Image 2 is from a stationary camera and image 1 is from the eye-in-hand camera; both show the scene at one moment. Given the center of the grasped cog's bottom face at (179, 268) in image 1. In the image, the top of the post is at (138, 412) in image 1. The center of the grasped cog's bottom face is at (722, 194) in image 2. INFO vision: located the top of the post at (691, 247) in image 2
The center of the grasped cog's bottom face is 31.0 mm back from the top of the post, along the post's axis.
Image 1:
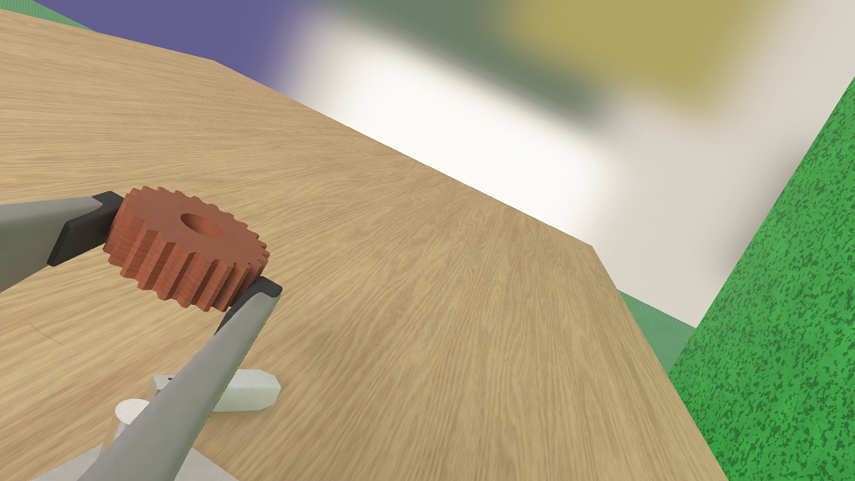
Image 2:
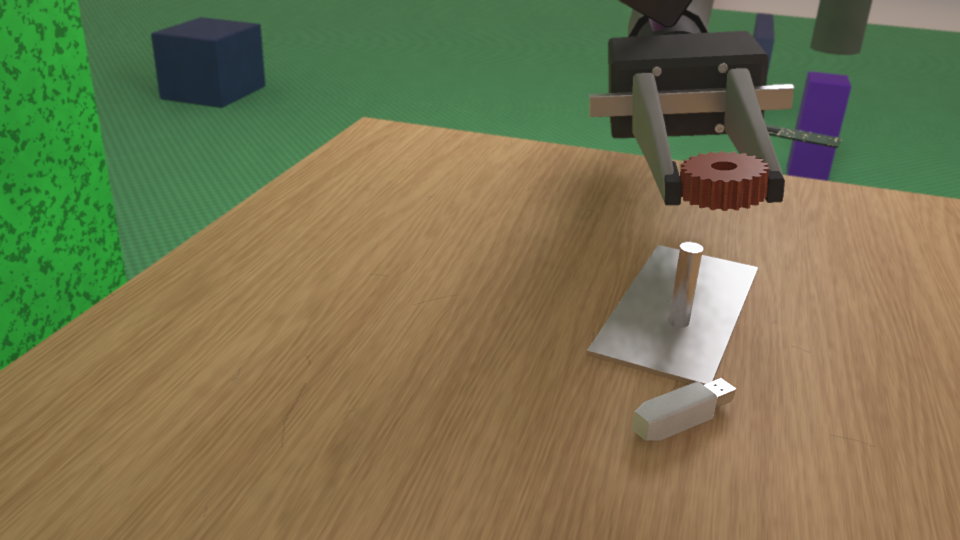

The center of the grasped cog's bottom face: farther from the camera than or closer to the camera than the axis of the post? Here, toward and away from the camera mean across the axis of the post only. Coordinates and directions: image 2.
closer
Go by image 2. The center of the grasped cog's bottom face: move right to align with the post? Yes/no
no
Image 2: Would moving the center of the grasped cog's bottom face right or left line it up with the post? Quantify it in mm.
left, 8.4 mm
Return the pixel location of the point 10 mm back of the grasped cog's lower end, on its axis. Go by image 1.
(198, 233)
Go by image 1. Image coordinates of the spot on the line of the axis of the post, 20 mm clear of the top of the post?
(165, 339)
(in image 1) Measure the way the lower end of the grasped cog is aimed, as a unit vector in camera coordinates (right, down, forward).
[-0.52, 0.82, 0.21]
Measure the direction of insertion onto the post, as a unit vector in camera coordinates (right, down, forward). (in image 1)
[-0.42, 0.88, 0.23]
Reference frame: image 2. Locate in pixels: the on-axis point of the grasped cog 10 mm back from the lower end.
(723, 171)
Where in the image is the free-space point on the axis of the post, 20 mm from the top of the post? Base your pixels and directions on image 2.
(699, 205)
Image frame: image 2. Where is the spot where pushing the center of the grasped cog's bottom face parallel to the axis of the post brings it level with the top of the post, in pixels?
(709, 261)
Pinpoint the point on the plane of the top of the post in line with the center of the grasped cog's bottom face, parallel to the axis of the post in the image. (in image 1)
(140, 375)
